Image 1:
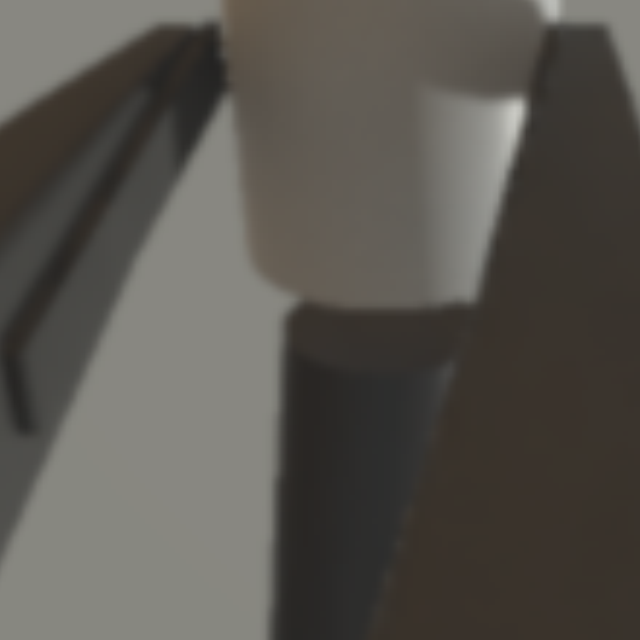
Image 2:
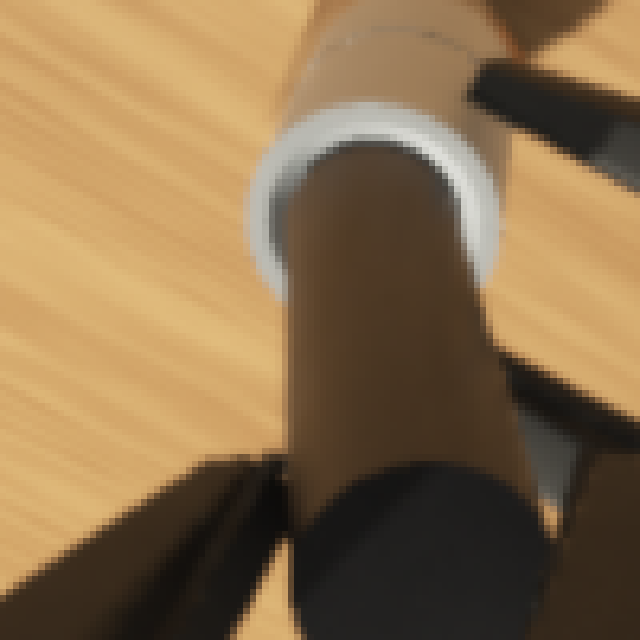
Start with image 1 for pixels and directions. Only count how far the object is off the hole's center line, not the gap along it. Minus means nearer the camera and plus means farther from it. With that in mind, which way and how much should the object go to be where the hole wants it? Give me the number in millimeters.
-0.9 mm

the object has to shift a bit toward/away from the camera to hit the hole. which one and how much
toward, 0.9 mm

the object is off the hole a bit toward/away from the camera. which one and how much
away, 0.9 mm

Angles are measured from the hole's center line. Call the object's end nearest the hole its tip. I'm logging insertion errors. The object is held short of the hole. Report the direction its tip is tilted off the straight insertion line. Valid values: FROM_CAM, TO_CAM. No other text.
FROM_CAM

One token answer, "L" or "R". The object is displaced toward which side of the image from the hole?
L

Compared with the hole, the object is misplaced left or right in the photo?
Left

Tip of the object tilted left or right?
Right
